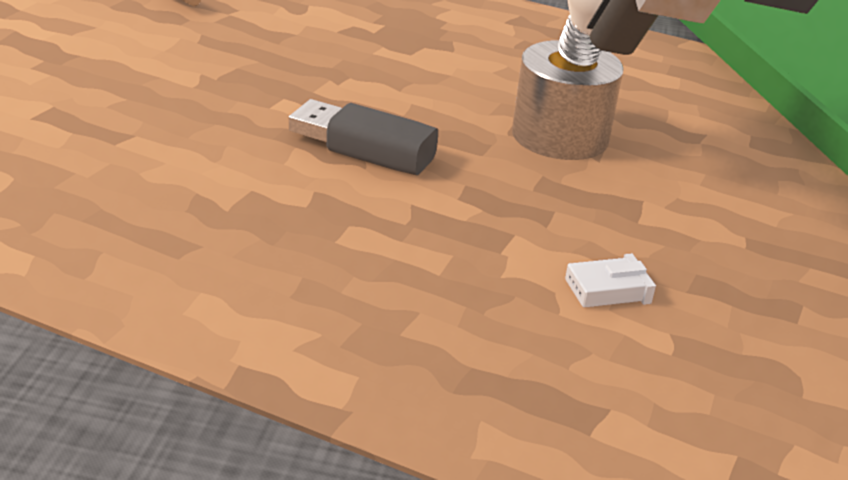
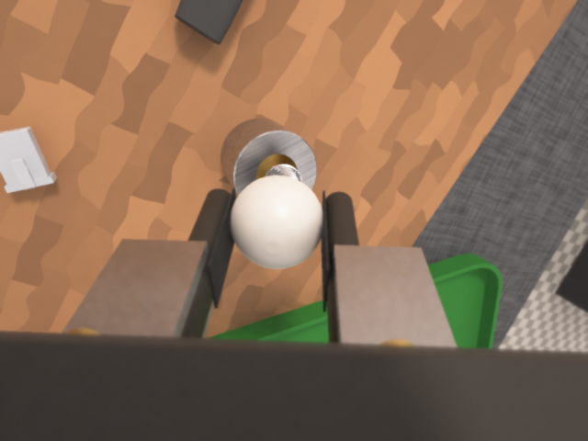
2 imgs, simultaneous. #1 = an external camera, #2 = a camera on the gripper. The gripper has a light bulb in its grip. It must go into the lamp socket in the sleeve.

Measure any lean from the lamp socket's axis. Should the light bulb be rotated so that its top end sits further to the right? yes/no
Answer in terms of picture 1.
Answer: no
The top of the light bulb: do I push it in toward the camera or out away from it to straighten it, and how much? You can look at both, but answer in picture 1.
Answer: Out away from the camera, 19.9 degrees
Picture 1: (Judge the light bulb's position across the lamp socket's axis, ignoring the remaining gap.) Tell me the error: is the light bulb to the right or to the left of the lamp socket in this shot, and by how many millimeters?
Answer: To the right, 0.9 millimeters
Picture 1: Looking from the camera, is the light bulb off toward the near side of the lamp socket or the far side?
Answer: Far side
